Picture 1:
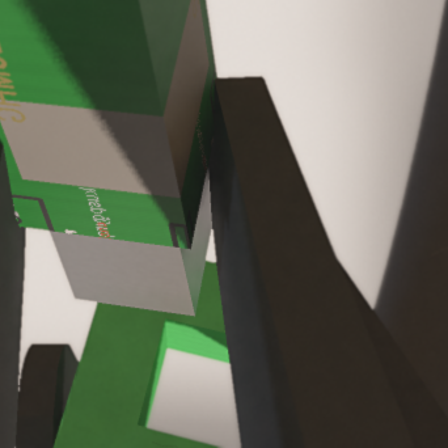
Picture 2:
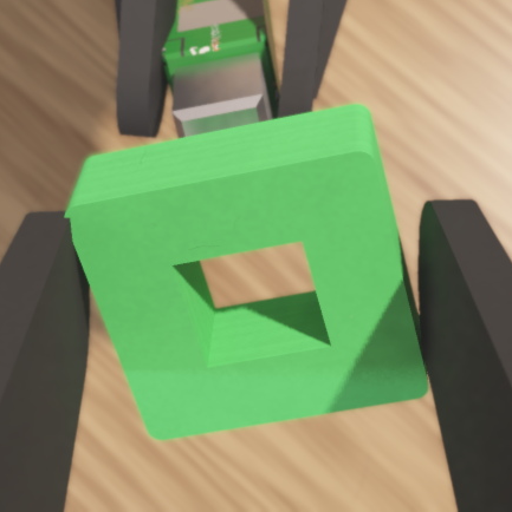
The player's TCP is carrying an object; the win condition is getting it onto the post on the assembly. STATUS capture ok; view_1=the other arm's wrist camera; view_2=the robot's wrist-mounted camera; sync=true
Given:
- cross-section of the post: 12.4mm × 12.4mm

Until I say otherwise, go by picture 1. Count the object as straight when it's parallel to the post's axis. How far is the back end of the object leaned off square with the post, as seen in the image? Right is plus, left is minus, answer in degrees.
-4°
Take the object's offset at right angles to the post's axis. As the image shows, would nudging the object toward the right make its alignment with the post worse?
Yes
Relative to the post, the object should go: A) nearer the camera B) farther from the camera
B
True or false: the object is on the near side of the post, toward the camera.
True
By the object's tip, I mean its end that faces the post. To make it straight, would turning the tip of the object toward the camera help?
No
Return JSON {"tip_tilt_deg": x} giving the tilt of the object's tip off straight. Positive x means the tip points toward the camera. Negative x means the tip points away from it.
{"tip_tilt_deg": 4}
